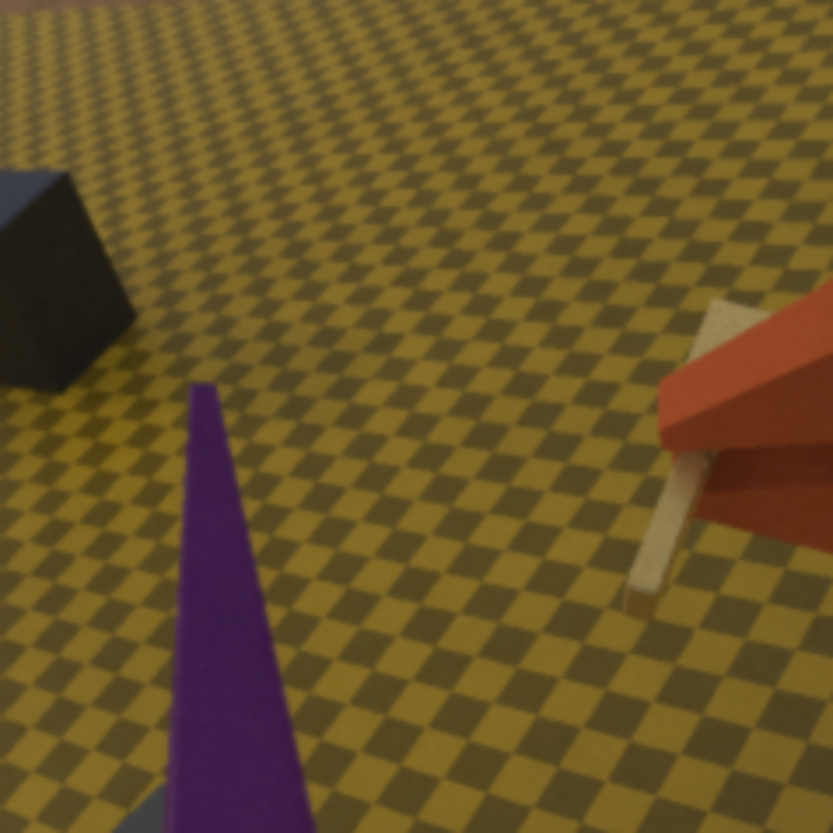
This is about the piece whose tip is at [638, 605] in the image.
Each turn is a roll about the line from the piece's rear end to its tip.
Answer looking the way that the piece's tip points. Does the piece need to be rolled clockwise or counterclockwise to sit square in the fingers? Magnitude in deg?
17° clockwise
